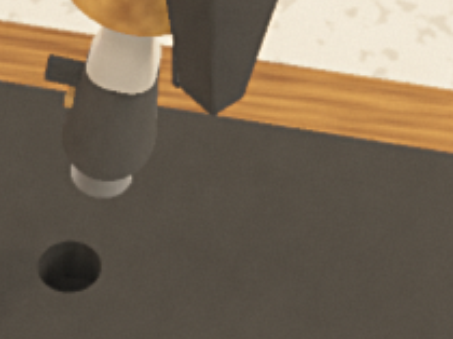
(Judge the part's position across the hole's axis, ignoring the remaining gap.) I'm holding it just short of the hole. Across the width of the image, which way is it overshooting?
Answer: To the right.

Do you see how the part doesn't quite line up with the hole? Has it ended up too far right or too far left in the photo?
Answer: It's ended up too far right.

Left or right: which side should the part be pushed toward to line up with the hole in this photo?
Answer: left

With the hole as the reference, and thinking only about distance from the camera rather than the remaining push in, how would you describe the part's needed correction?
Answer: Closer to the camera

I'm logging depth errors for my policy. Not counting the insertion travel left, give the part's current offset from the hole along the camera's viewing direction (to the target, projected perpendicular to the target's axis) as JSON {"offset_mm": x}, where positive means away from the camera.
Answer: {"offset_mm": 4.5}

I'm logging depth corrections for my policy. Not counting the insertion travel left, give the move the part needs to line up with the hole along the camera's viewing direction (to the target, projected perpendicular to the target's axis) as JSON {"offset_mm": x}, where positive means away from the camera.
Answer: {"offset_mm": -4.5}

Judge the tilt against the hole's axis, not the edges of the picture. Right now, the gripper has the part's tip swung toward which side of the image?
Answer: Left
